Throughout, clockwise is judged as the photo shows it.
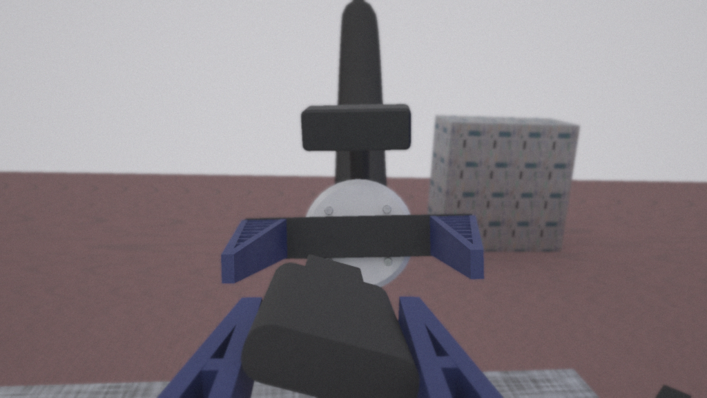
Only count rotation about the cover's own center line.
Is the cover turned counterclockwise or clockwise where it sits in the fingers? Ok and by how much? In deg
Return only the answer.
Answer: 16 degrees clockwise
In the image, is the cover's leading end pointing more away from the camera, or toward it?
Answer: away
